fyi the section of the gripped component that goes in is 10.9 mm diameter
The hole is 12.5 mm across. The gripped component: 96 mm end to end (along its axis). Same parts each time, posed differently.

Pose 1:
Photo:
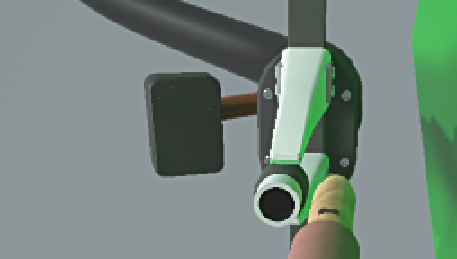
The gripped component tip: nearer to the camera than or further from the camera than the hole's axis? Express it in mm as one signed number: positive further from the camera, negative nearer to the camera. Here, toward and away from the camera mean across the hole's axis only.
-10.3
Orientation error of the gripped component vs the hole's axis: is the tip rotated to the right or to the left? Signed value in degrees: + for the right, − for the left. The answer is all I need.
1
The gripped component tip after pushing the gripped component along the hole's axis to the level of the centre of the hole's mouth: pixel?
[336, 189]
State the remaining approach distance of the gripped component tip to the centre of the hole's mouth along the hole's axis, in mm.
1.5 mm

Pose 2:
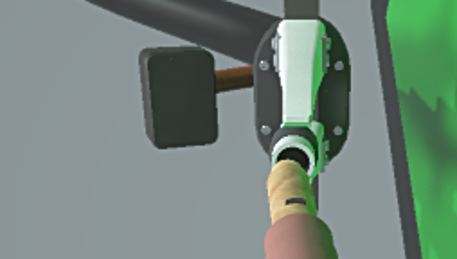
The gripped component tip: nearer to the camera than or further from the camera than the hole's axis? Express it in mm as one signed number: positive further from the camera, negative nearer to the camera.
-3.2
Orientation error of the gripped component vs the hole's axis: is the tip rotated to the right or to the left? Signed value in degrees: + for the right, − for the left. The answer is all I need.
-6
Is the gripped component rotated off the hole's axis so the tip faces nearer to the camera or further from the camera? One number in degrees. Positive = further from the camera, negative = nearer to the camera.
-2
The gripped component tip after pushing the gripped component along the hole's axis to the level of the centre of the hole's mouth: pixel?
[289, 154]
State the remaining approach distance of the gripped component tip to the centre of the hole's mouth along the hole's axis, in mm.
24.0 mm

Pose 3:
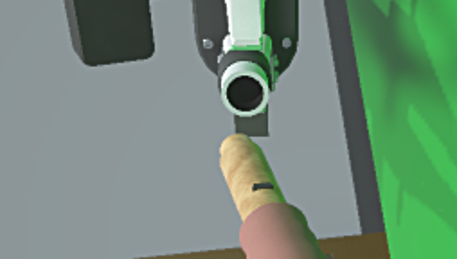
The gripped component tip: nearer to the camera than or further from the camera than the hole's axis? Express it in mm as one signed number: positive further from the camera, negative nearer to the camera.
11.5
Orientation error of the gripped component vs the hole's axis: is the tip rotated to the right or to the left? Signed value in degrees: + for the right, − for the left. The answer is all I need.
-10
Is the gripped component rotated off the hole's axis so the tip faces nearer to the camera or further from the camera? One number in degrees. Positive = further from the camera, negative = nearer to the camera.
1
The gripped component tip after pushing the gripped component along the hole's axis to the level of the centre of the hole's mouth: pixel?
[237, 126]
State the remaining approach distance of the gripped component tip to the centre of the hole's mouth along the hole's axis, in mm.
18.2 mm

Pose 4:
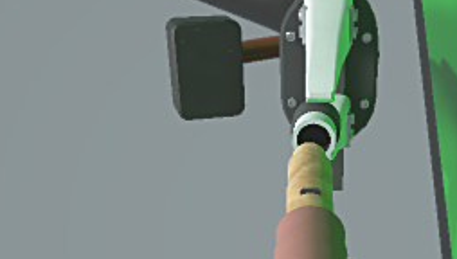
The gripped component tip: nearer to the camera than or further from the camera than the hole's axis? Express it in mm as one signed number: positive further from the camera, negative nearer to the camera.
-2.1
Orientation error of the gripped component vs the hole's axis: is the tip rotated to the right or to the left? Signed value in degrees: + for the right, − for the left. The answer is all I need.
-4
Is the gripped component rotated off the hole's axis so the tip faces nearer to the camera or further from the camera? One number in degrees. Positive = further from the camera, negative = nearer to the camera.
-3
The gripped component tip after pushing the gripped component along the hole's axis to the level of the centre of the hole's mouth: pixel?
[313, 134]
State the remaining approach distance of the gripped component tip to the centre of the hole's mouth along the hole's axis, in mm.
25.2 mm

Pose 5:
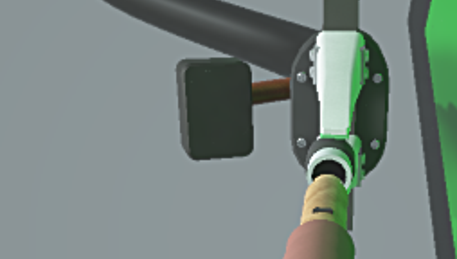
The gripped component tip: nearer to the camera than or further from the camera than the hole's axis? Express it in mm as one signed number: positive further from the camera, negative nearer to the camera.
0.0
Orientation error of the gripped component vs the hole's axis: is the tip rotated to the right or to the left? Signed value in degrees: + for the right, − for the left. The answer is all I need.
0
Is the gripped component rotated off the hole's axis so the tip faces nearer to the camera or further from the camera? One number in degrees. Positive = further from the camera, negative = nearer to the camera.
0
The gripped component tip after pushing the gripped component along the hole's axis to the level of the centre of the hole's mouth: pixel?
[329, 176]
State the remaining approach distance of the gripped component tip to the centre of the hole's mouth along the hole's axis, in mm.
15.2 mm
